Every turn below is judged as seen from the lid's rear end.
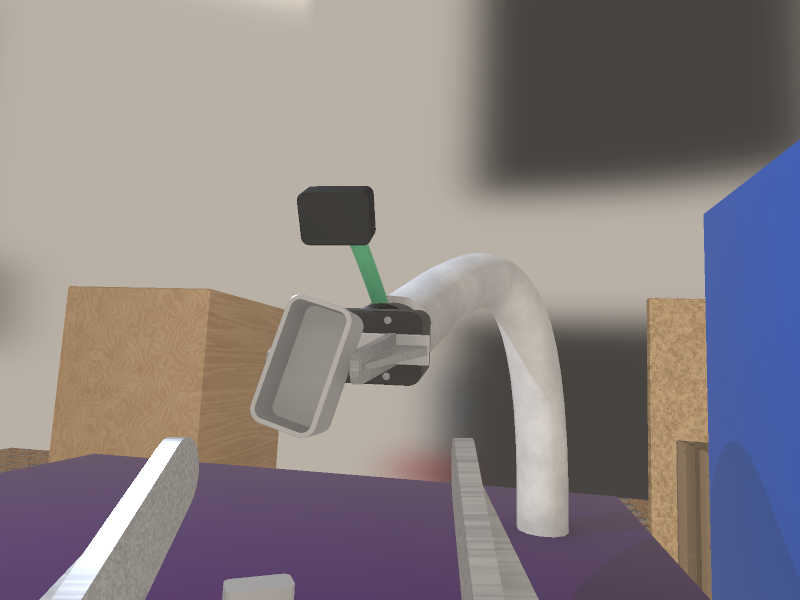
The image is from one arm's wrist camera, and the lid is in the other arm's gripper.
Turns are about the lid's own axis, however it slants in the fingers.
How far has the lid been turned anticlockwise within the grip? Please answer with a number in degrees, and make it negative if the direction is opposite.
16
